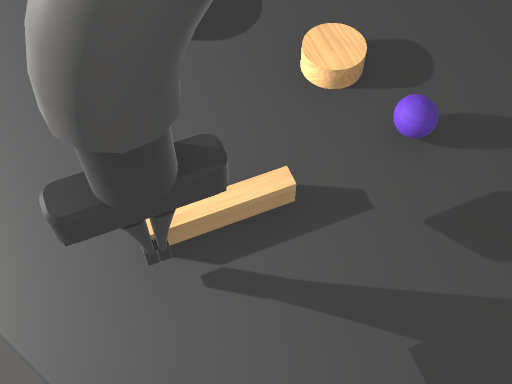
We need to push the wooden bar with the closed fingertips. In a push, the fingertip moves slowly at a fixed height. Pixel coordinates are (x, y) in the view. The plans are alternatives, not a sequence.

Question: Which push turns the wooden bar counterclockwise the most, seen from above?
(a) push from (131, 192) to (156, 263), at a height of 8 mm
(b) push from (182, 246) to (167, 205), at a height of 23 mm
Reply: (a)

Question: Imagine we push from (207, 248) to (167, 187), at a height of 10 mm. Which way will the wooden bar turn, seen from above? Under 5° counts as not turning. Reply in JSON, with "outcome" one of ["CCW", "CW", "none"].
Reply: {"outcome": "CW"}

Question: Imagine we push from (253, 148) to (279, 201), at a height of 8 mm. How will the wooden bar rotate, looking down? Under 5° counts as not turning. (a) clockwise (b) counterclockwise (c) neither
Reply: a

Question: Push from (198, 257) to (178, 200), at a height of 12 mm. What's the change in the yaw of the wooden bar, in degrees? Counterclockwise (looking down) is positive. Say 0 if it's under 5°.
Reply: -30

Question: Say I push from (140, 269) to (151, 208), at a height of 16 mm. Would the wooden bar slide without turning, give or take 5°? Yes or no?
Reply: No

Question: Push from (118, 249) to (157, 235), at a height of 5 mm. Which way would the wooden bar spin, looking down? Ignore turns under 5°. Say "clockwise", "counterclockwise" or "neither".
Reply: neither

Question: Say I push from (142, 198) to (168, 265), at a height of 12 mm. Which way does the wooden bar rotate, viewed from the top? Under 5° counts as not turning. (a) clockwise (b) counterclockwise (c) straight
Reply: b

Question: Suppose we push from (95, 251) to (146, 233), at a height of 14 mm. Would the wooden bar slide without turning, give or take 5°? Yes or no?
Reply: Yes

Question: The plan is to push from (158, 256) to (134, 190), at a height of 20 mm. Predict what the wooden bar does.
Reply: It slides, and turns clockwise by about 35° (seen from above).
